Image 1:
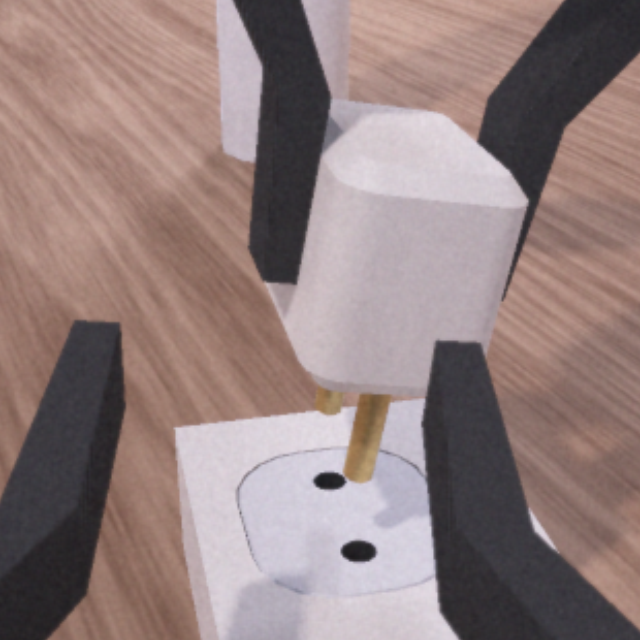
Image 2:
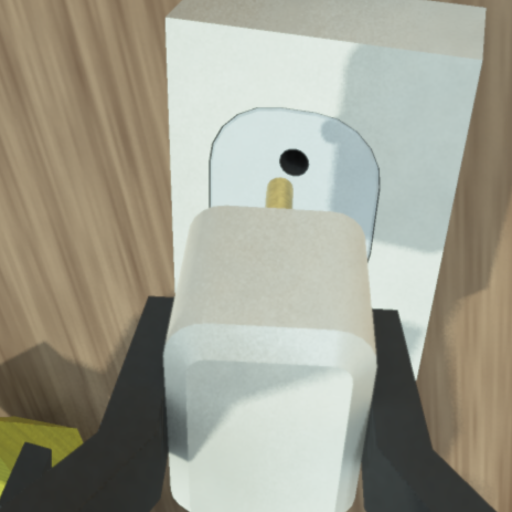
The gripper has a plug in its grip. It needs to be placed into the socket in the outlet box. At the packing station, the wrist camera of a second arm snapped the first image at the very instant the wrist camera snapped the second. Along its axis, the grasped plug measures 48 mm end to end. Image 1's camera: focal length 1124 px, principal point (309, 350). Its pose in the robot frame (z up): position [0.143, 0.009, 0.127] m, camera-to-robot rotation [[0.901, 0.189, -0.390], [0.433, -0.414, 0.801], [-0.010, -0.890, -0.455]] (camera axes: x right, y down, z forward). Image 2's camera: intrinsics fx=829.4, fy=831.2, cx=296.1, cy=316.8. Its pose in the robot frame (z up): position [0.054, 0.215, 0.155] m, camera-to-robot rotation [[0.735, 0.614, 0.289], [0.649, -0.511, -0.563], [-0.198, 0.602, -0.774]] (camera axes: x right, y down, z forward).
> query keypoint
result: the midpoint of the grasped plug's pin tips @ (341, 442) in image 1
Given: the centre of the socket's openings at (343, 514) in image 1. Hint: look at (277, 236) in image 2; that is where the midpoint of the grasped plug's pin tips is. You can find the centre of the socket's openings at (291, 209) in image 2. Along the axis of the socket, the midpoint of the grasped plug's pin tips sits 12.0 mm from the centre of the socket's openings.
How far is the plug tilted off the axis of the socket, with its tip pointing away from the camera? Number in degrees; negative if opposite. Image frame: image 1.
-1.7
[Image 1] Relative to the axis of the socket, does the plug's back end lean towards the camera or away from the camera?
away
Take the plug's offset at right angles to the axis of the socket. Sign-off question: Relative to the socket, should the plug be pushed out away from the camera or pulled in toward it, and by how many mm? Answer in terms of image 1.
In toward the camera, 1.7 mm
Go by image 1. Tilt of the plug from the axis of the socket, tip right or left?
left
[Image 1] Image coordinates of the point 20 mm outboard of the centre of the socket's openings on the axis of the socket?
(344, 401)
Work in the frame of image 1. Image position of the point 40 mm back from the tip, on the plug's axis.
(396, 190)
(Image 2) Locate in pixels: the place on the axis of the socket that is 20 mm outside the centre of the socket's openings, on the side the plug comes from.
(266, 270)
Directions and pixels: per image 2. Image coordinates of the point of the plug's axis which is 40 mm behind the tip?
(268, 405)
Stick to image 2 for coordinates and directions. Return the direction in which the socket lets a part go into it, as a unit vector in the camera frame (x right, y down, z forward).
[0.20, -0.60, 0.77]
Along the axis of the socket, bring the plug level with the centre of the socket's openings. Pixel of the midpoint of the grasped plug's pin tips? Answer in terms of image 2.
(291, 201)
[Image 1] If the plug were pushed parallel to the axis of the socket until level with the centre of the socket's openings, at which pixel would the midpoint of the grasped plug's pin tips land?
(341, 508)
